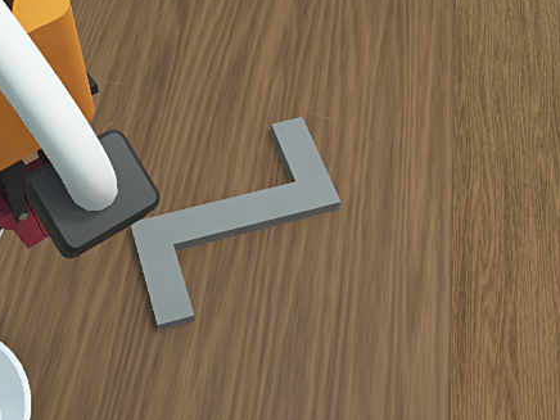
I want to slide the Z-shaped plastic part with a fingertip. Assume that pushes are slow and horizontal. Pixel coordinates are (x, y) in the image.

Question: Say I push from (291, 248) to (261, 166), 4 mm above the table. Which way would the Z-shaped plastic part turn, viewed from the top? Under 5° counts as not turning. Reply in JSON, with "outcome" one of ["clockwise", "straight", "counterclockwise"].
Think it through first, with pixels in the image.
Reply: In the image, it goes mostly up.
The center of mass is at (235, 216).
The push's line passes right of the center of mass.
Pushing up, right of the center of mass, turns it counterclockwise.
Answer: {"outcome": "counterclockwise"}
